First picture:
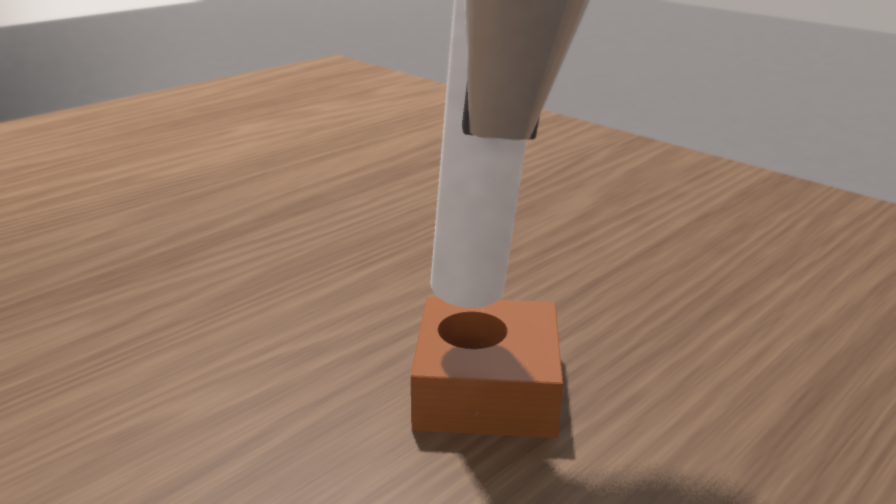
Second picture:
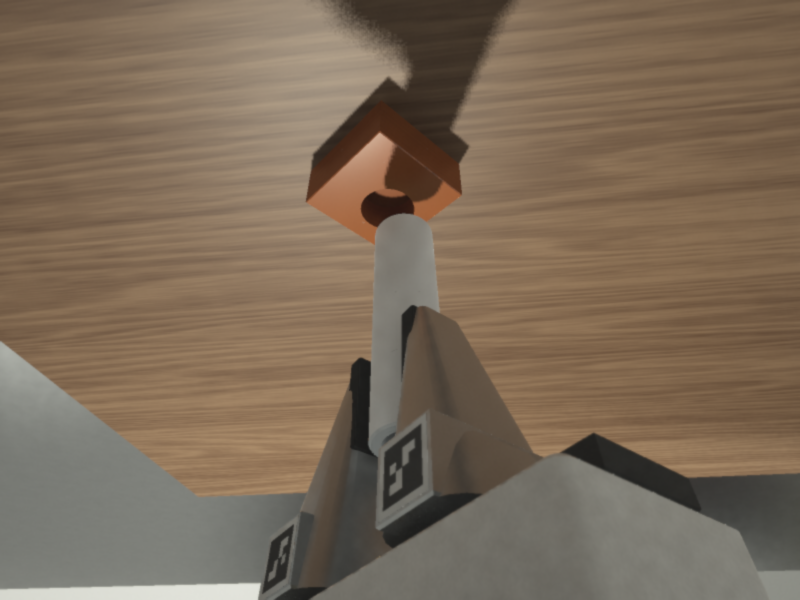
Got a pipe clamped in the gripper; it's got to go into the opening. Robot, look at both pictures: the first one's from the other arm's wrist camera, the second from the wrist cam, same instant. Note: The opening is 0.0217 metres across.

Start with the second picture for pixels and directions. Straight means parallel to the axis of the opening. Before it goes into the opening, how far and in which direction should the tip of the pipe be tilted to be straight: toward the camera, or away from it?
8° toward the camera
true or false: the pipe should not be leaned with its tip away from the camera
true
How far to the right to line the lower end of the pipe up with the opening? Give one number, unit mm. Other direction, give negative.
-6.4
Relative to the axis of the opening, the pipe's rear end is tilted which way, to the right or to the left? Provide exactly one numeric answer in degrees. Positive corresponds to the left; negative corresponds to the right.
-1
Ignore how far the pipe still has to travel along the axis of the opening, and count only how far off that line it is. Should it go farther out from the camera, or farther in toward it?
Farther out from the camera, 4.9 mm.
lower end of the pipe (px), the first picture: (467, 284)
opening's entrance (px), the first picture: (472, 329)
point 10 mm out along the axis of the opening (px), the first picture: (473, 301)
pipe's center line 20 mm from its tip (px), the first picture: (474, 226)
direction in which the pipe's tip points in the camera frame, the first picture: [-0.08, 0.82, 0.56]
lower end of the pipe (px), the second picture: (403, 237)
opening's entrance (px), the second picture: (387, 209)
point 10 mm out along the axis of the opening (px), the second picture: (387, 227)
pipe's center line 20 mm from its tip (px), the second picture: (404, 272)
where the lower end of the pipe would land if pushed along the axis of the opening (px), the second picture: (403, 200)
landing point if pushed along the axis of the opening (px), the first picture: (466, 343)
